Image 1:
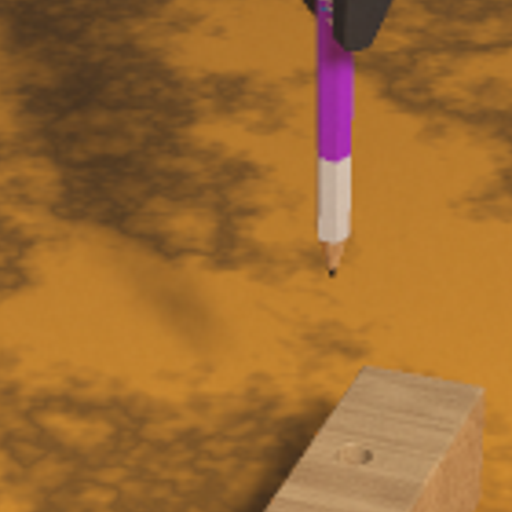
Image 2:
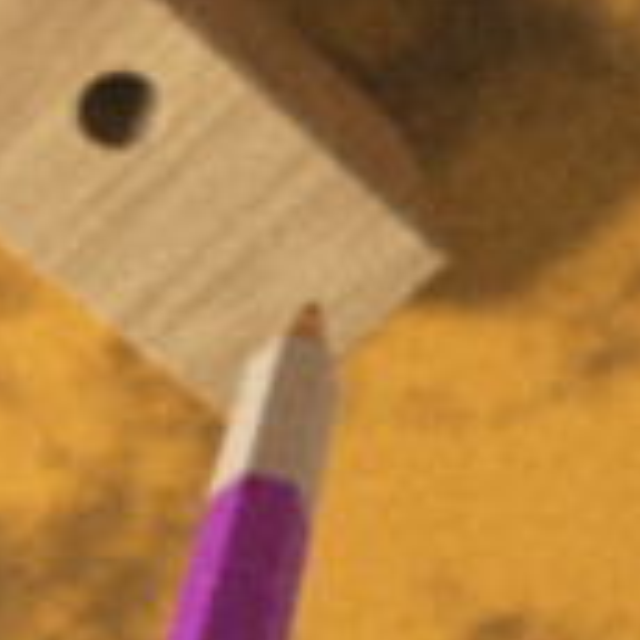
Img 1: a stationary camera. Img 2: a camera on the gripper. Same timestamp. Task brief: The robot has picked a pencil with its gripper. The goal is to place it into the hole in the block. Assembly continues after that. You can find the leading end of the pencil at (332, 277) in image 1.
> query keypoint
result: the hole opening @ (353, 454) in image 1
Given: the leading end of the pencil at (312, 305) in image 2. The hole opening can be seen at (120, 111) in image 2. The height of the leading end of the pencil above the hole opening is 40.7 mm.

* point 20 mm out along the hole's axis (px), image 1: (353, 383)
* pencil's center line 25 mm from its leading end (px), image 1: (333, 196)
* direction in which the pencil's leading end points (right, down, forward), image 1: [0.01, 0.54, 0.84]
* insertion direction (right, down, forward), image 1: [0.02, 0.75, 0.66]
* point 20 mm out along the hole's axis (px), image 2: (136, 198)
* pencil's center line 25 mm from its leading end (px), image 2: (280, 432)
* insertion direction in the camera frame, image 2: [-0.11, -0.64, 0.76]
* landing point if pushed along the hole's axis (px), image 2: (254, 115)
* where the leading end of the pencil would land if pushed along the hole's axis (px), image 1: (333, 425)

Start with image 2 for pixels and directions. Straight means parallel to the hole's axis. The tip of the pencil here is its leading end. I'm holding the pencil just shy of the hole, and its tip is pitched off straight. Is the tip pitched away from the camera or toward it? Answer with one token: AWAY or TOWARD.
AWAY

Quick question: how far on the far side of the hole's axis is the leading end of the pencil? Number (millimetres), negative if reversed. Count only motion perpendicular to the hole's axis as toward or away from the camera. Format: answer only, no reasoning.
4

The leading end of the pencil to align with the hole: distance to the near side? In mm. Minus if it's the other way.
4

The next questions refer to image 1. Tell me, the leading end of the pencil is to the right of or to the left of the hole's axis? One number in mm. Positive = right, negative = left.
-5
